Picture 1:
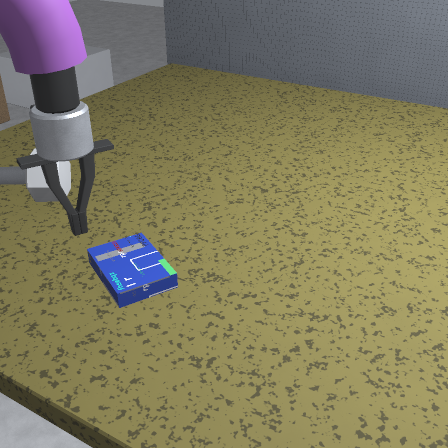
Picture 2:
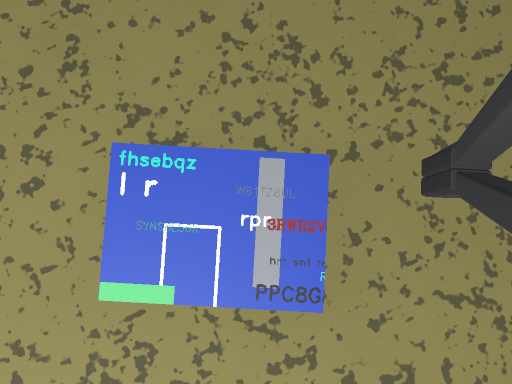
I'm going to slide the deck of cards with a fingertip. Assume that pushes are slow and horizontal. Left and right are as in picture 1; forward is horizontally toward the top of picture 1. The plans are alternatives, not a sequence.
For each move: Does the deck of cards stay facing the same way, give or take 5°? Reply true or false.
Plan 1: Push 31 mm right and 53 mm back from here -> false
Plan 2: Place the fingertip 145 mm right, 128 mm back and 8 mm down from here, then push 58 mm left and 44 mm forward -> true
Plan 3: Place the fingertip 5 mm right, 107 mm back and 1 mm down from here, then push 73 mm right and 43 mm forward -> true
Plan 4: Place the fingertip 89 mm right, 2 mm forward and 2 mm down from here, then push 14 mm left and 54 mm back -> false
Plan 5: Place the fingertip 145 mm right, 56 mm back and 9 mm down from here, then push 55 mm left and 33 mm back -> false
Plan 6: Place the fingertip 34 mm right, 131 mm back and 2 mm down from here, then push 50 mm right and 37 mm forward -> false
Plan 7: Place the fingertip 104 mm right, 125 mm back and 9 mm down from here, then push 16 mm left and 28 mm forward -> true
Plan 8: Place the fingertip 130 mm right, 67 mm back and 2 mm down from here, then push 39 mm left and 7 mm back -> false
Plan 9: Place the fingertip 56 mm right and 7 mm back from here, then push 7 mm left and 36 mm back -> false
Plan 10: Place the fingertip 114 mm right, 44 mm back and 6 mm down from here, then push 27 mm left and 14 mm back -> true
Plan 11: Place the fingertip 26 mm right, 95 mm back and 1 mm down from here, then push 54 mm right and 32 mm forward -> true
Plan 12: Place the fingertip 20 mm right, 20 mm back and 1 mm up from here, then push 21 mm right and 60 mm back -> false
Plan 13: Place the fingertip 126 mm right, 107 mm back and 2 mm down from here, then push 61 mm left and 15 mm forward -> false
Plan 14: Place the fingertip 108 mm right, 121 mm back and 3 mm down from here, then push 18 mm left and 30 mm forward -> true
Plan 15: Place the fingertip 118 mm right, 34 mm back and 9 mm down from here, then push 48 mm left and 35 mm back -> true
